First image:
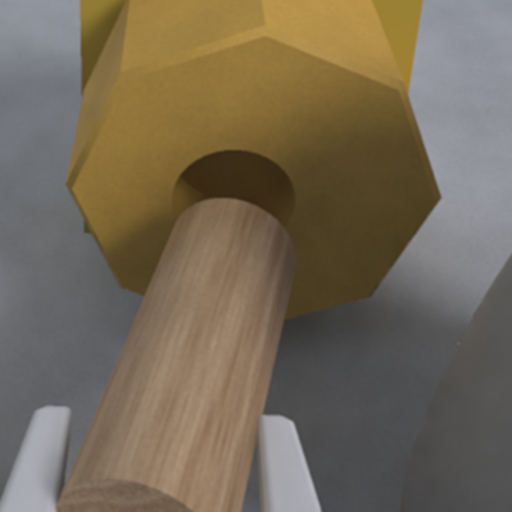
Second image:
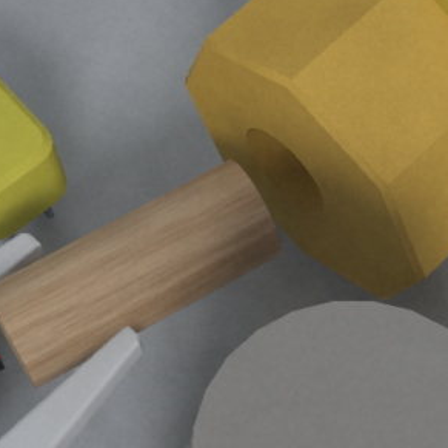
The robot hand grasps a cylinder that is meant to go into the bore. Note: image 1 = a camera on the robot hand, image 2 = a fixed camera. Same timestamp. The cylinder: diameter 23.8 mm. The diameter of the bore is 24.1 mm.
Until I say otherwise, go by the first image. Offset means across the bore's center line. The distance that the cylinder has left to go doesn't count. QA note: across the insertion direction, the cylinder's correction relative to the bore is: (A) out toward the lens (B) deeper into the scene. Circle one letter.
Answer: A
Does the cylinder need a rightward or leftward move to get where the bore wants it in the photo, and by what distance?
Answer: Rightward, 1 mm
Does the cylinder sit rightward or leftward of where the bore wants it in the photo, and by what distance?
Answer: Leftward, 1 mm
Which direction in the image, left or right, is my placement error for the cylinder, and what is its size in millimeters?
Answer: Left, 1 mm
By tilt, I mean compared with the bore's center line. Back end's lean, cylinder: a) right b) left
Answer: b
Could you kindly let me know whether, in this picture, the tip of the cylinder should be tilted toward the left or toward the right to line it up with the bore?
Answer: The tip should be tilted toward the left.
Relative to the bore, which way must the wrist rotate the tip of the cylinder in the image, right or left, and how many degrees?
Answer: Left, 14 degrees
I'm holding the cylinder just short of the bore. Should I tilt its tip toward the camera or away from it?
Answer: Toward the camera.
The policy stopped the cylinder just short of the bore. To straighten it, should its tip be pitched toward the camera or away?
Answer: Its tip should be pitched toward the camera.
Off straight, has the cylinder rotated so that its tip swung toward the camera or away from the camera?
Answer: Away from the camera
